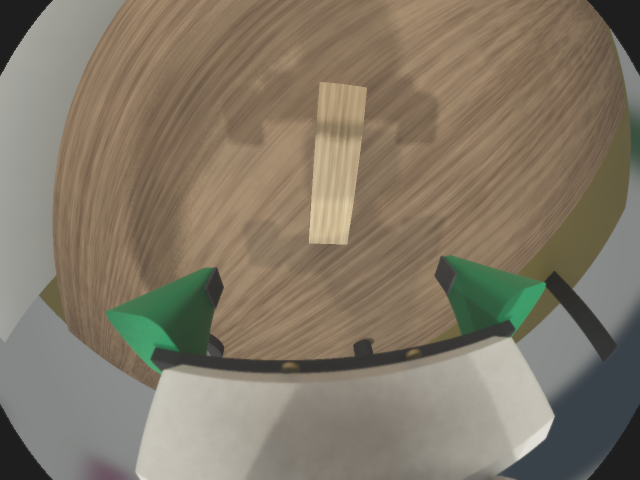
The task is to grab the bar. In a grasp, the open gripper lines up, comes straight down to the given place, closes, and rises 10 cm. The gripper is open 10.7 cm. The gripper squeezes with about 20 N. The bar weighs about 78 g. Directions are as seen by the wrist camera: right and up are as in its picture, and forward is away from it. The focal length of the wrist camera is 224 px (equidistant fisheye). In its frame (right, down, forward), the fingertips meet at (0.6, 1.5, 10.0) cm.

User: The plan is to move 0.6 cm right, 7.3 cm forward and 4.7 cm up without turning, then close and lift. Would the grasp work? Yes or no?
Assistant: No
